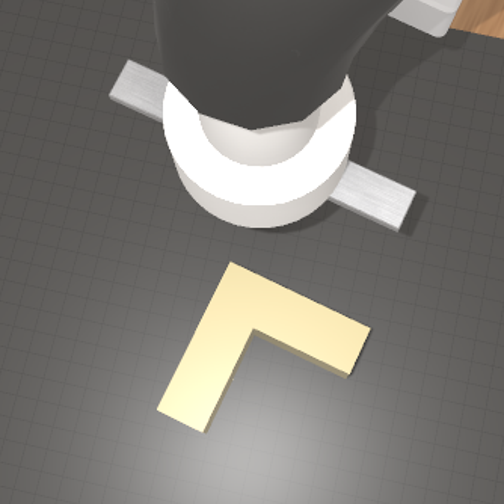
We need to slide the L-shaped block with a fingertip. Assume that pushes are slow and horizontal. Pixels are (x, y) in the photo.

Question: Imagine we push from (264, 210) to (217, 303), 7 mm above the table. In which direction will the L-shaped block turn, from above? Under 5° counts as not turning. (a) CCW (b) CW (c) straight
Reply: a
